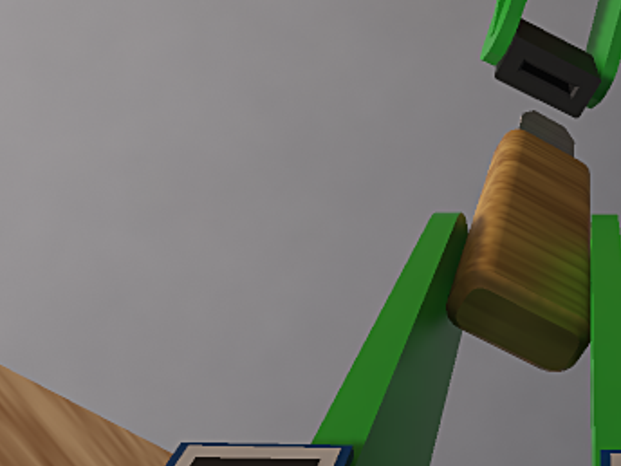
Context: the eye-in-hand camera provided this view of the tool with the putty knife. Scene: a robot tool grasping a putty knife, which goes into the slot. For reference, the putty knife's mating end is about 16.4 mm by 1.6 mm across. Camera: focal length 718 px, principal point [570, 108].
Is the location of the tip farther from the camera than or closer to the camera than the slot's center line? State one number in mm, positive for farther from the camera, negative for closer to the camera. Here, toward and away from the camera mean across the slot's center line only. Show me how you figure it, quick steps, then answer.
Tip at [549, 119], slot at [548, 79]
Gap along the axis ≈ 20.6 mm
Pushed straight in, it lands at [545, 93]
Its miss has a component of 13.9 px farther from the camera
Scale that way ≈ 3.0 px/mm
Offset = 13.9 / 3.0 = 4.6 mm
Answer: 4.6
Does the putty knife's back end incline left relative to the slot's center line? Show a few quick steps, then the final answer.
Tip at [549, 119]
50 mm back along its center line: [537, 197]
If it were straight, that would be at [559, 209]
The difference has a component of 20.6 px left
At about 4.52 px/mm, that's 20.6 / 4.52 = 4.6 mm
Its back end leans asin(4.6 / 50) = 5° that way, so its tip points right
Answer: yes
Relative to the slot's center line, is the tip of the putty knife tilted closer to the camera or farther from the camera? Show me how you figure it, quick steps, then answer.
Tip at [549, 119]
50 mm back along its center line: [537, 197]
If it were straight, that would be at [559, 209]
The difference has a component of 14.3 px closer to the camera
At about 3.93 px/mm, that's 14.3 / 3.93 = 3.6 mm
Its back end leans asin(3.6 / 50) = 4° that way, so its tip points farther from the camera
Answer: farther
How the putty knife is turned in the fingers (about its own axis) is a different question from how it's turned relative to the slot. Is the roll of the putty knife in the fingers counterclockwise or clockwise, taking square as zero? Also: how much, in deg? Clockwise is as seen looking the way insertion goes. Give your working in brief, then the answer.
Across its tip, its midline runs from [533, 111] to [564, 128]
Square in the fingers, that would run from [531, 119] to [566, 119]
So it's rolled about 30° clockwise
Answer: 30° clockwise
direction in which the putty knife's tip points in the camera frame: [0.02, -0.33, 0.94]
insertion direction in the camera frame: [-0.08, -0.39, 0.92]
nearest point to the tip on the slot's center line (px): [551, 104]
